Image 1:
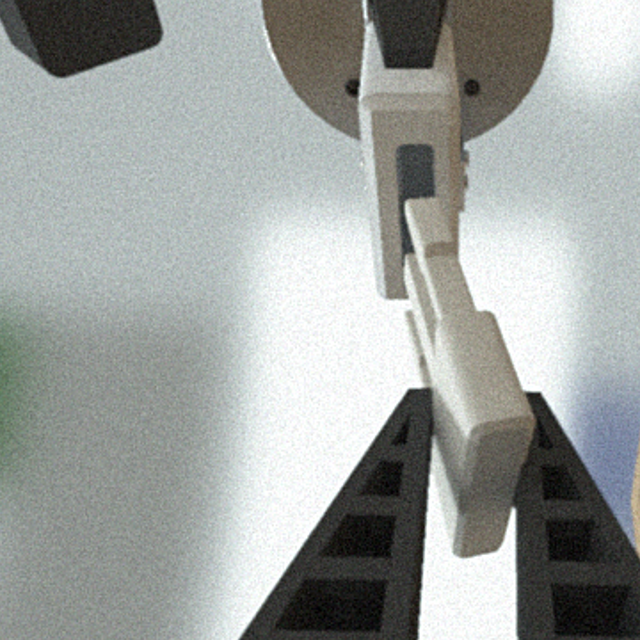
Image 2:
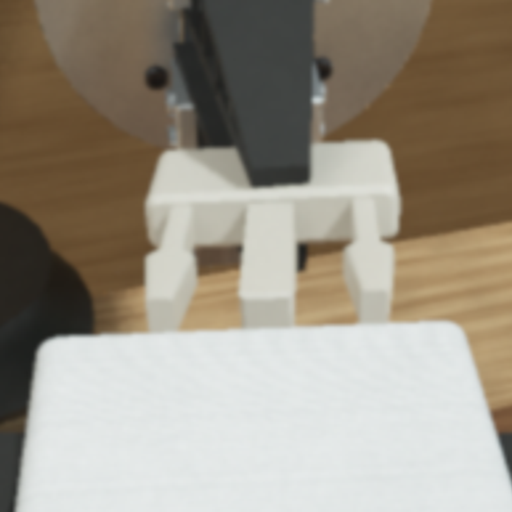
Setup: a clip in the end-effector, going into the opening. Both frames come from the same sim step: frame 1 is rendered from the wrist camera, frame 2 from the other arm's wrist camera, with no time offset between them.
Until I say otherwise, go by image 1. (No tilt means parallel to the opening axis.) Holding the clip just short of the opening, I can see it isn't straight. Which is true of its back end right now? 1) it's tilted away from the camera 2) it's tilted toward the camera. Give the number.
1

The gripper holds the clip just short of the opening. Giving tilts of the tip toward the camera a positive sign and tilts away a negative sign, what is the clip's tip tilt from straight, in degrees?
+5°

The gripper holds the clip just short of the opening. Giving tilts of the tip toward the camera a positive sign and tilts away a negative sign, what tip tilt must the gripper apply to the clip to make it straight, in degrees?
-5°

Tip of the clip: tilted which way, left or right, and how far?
11° to the left

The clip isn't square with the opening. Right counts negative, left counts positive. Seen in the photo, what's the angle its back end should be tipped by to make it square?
11°

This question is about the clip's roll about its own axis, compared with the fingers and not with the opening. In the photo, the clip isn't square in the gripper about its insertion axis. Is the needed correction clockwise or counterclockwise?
Counterclockwise

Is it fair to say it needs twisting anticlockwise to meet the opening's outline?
Yes
